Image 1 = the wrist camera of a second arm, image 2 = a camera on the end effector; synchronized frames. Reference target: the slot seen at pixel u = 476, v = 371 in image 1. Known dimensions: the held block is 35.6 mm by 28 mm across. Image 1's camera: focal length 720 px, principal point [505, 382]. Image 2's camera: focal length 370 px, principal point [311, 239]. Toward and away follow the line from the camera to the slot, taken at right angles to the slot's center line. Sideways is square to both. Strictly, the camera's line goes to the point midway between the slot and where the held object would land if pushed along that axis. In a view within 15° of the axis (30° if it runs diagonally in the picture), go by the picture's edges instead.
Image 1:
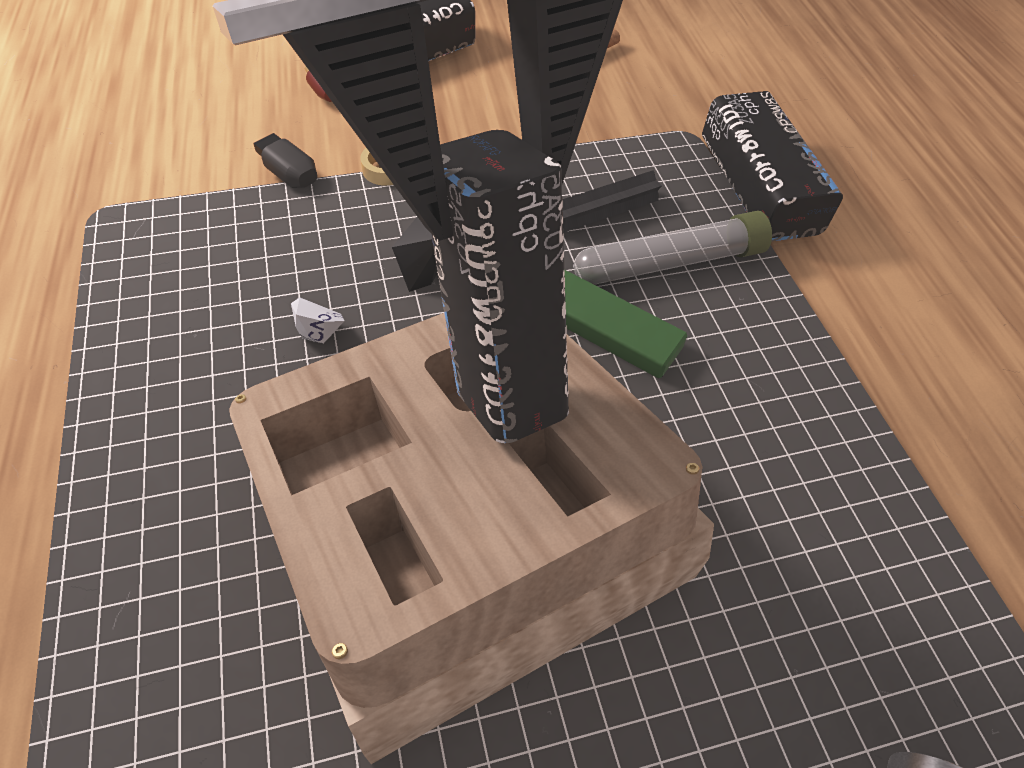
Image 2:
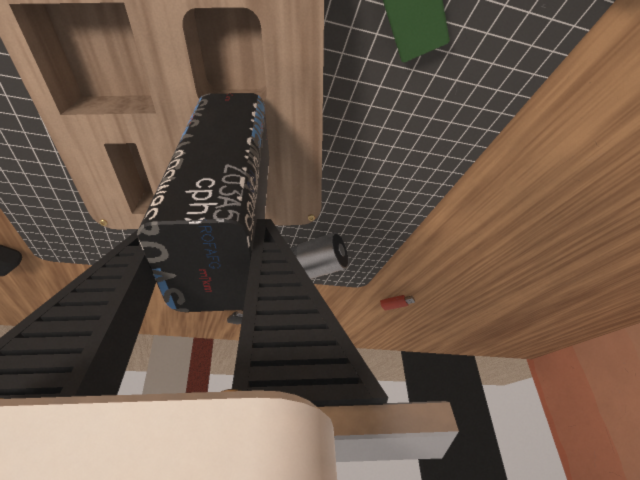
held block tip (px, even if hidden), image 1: [511, 401]
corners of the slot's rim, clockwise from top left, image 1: [418, 360], [488, 332], [536, 383], [461, 416]
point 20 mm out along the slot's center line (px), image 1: [468, 328]
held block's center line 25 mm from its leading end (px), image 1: [505, 342]
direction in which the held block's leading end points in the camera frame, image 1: [0.08, 0.76, 0.65]
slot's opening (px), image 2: [227, 61]
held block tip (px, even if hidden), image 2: [235, 133]
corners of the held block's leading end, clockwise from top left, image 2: [197, 94], [262, 93], [269, 166], [212, 167]
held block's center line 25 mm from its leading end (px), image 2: [229, 161]
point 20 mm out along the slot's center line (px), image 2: [219, 77]
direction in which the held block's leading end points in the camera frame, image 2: [-0.05, -0.66, 0.75]
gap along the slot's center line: 6.0 mm
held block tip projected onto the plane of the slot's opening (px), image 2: [237, 127]
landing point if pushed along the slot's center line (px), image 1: [513, 414]

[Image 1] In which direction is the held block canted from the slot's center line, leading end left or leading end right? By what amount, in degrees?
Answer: 1 deg left

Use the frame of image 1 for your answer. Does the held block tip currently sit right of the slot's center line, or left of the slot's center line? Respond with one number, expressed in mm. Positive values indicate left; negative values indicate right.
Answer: -11.0

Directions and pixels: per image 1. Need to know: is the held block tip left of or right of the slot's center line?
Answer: right

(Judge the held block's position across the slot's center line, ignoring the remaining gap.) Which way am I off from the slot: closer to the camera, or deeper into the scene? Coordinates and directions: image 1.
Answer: Closer to the camera.

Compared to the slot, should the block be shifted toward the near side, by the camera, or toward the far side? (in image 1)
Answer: Toward the far side, 25.9 mm.

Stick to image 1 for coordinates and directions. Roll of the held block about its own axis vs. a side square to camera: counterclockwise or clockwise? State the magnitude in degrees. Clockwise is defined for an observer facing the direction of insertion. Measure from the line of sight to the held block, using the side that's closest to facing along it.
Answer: 25 deg counterclockwise
